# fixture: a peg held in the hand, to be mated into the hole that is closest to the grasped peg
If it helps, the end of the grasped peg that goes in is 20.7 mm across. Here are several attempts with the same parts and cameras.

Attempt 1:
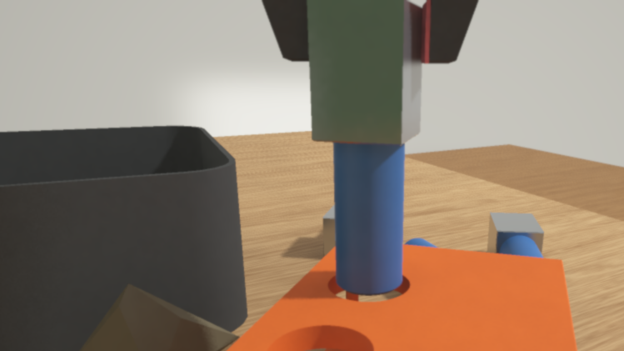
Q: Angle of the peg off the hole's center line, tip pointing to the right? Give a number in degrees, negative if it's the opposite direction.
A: 0
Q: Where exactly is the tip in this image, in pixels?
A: (369, 283)
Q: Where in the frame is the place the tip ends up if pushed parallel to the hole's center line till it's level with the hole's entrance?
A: (369, 283)

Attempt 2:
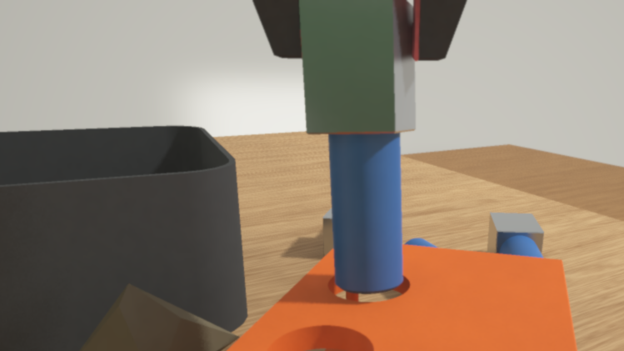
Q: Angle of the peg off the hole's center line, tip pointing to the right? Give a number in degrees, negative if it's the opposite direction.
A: 2
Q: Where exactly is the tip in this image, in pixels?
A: (369, 284)
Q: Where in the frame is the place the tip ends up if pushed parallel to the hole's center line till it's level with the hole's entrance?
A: (369, 289)

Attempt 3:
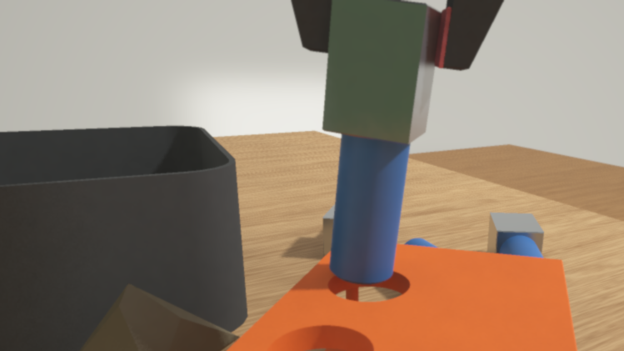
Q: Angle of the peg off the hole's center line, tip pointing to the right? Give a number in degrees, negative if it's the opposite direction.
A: -6
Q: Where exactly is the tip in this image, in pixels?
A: (360, 272)
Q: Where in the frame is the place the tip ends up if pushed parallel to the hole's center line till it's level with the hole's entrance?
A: (360, 275)
